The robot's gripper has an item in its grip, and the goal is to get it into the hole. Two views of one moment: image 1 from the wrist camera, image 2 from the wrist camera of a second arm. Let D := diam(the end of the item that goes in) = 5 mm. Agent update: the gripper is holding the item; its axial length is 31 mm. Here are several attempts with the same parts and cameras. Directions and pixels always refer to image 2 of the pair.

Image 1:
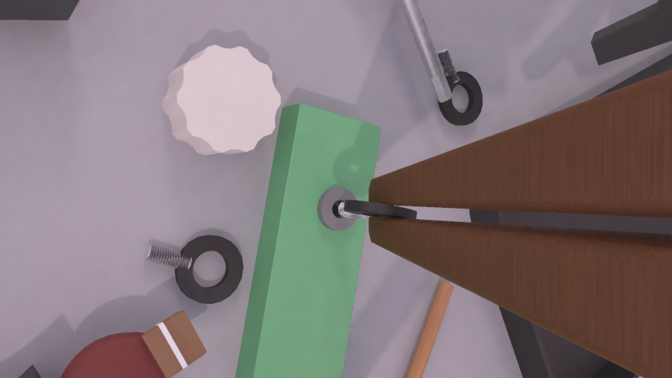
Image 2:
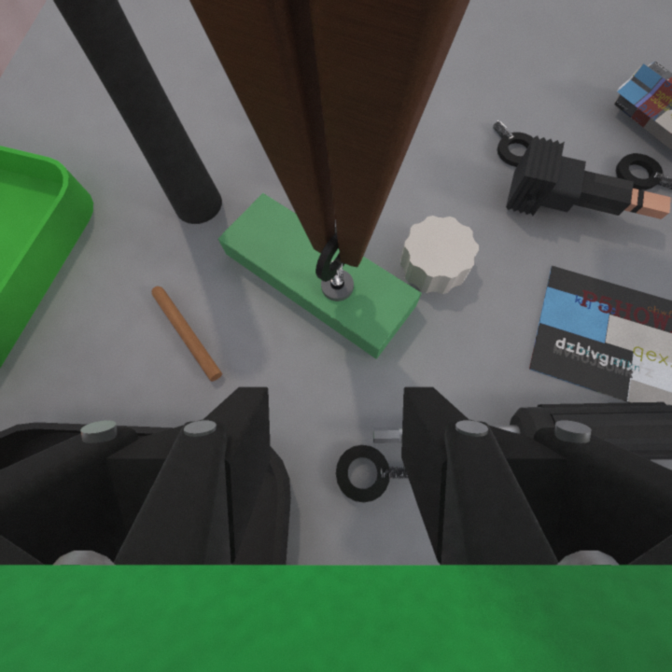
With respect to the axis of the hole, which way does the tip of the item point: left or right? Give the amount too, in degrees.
0°
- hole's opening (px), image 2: (337, 283)

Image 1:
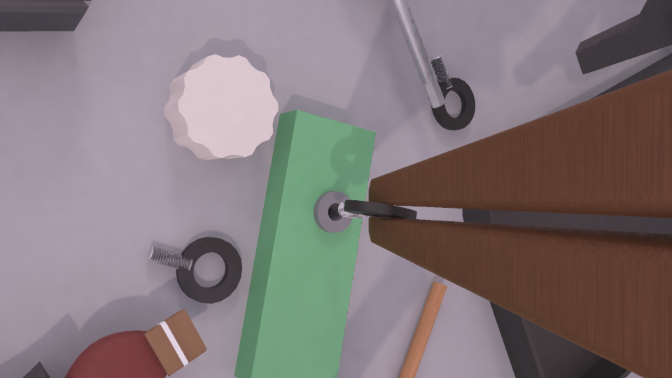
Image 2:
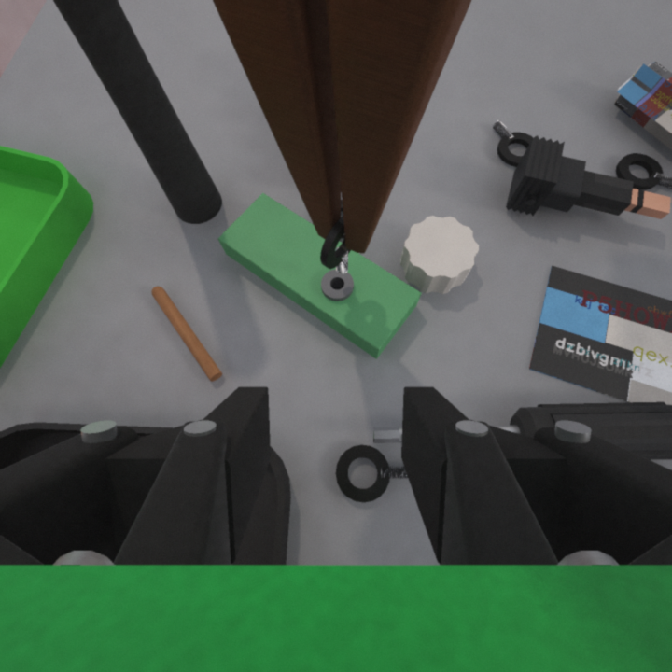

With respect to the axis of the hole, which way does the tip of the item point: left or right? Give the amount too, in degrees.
0°
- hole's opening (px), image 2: (337, 283)

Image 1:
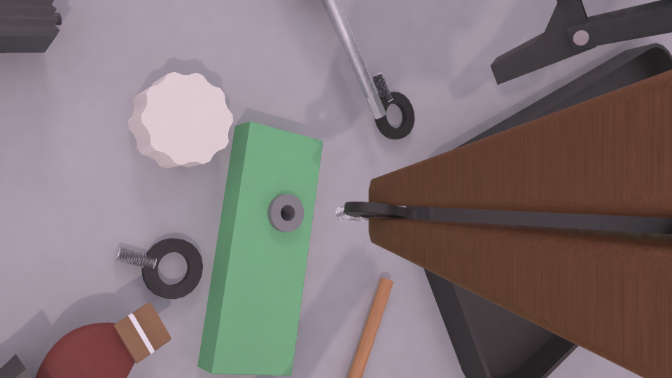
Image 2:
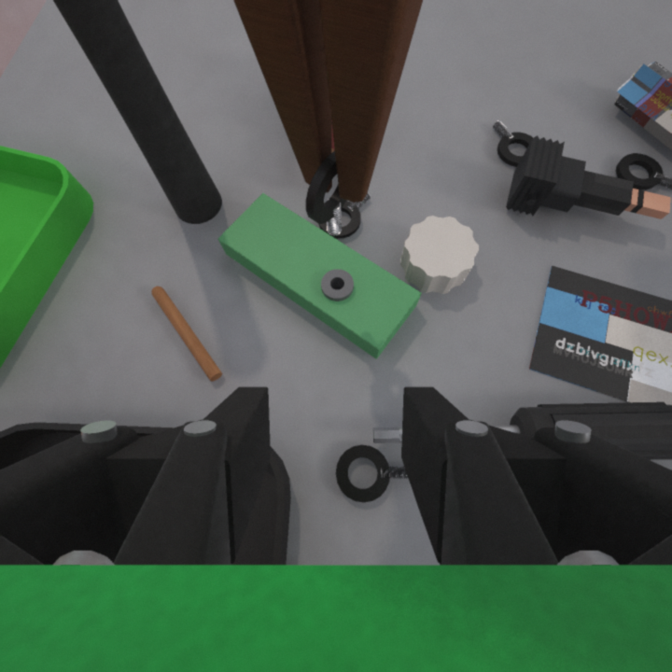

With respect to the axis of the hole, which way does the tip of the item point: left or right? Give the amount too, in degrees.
0°
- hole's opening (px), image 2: (337, 283)

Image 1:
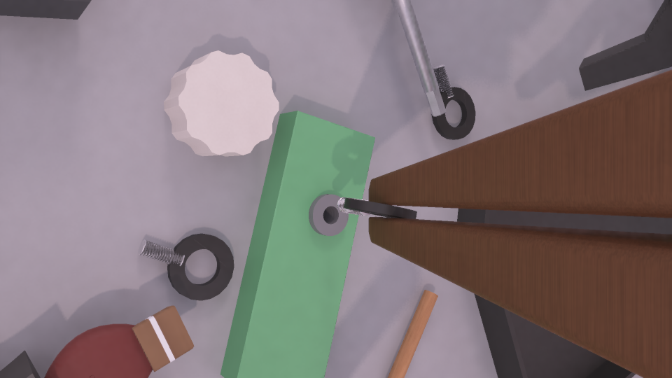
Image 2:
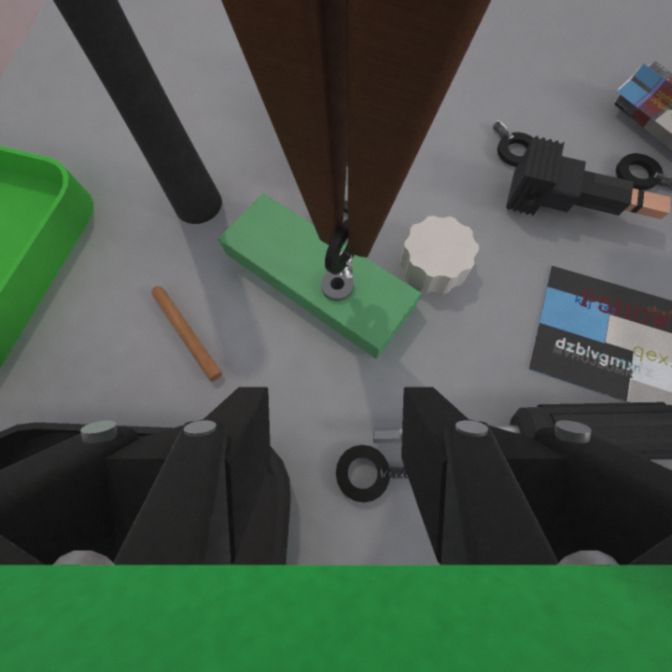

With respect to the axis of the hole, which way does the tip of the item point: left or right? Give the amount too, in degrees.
2° right
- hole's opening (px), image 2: (337, 283)
